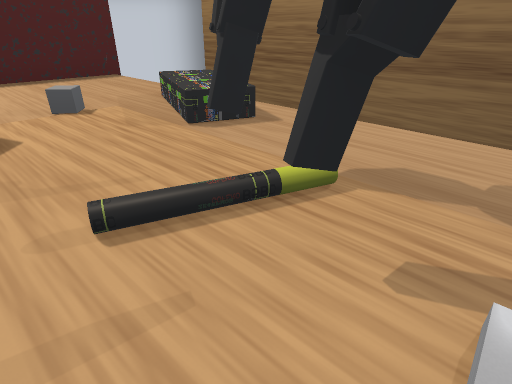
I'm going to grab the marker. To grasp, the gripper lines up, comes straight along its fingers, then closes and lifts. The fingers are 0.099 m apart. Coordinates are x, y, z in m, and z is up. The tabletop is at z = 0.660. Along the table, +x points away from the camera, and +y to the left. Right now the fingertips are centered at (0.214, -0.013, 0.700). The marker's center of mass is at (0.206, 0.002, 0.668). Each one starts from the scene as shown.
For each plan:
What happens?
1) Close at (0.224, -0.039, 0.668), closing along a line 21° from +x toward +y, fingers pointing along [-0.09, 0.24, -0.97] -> It's held firmly, and lifts cleanly.
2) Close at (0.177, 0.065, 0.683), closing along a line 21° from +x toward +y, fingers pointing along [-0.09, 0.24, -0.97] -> The fingers miss it, and close on air.
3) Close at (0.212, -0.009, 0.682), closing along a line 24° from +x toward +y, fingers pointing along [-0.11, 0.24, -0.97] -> The fingers miss it, and close on air.
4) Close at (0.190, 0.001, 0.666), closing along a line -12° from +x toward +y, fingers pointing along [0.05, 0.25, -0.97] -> It's held firmly, and lifts cleanly.
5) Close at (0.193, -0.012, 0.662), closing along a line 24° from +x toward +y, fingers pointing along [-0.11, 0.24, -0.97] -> A finger hits the table on the way in.
